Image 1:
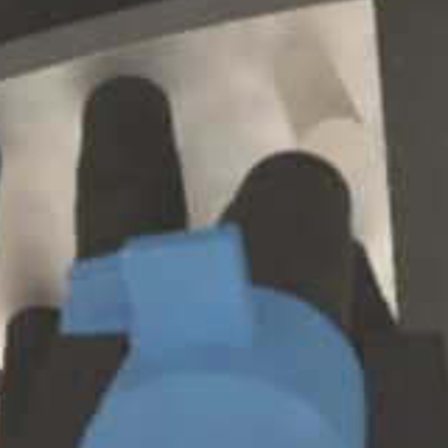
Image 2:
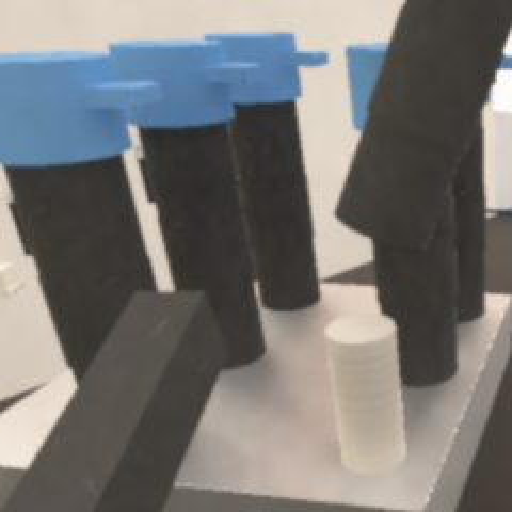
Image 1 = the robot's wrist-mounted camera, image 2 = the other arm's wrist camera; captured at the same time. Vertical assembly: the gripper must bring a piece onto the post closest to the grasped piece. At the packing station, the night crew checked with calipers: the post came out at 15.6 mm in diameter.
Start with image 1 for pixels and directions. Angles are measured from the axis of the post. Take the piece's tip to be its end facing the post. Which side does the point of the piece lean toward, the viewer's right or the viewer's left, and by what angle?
The viewer's right, 8°
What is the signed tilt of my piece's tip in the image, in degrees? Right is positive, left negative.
8°
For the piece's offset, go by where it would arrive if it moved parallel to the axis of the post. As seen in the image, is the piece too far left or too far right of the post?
Too far left
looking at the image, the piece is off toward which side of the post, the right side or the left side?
the left side
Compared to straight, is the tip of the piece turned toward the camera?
No
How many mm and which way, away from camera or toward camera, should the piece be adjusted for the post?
4.2 mm away from the camera.
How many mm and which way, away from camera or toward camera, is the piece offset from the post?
4.2 mm toward the camera.
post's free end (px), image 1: [335, 149]
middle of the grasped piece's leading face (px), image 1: [294, 205]
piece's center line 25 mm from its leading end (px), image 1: [282, 250]
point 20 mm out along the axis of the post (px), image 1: [357, 205]
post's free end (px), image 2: [360, 327]
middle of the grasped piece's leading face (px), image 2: [380, 231]
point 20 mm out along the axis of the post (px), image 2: [351, 243]
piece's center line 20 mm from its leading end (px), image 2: [410, 148]
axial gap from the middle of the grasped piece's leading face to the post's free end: 19.0 mm
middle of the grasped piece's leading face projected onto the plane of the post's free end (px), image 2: [387, 307]
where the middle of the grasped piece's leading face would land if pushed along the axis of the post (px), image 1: [278, 152]
